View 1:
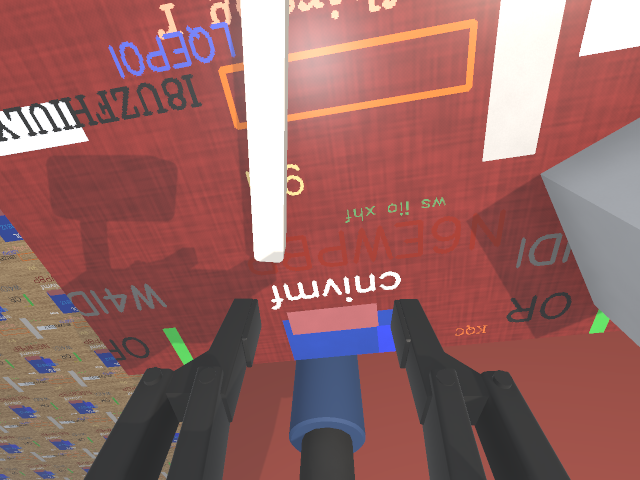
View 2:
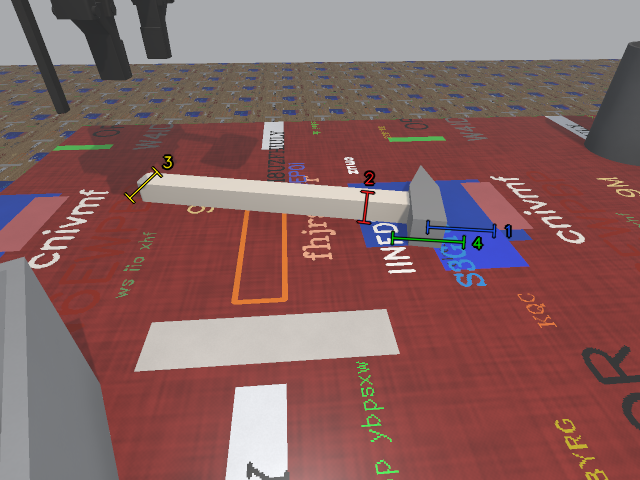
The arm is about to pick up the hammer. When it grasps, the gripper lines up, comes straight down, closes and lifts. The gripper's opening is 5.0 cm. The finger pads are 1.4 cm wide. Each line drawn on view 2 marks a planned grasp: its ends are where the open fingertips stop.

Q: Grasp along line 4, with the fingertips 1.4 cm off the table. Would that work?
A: No
